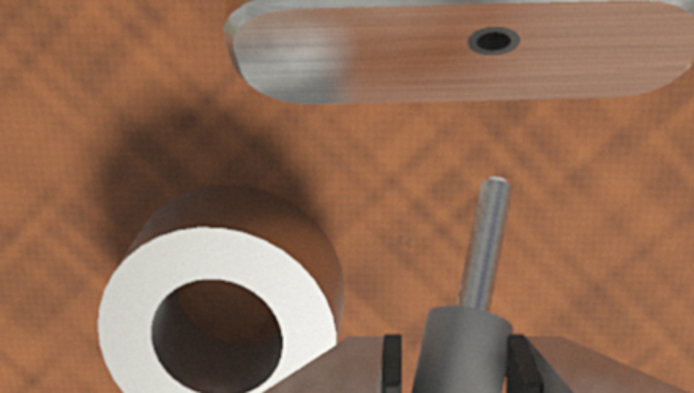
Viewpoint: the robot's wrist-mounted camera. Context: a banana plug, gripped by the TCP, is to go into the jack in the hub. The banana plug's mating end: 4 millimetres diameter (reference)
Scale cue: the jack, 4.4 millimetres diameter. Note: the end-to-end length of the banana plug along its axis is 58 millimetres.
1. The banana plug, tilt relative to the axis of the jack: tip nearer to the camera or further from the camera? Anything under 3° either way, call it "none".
none
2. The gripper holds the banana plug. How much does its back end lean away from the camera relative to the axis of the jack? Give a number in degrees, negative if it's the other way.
-1
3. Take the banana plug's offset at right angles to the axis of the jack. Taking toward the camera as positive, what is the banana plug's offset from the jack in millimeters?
0.9 mm
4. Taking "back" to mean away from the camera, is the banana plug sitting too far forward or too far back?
too far forward
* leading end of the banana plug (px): (497, 182)
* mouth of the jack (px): (493, 41)
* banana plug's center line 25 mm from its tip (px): (459, 379)
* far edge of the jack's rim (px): (494, 50)
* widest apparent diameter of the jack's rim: 35 px
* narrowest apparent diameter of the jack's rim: 19 px
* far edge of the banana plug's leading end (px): (497, 187)
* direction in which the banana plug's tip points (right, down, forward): [0.20, -0.94, 0.27]
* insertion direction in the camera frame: [0.00, -0.96, 0.27]
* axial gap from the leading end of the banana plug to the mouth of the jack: 19.7 mm
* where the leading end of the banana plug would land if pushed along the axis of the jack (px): (494, 37)
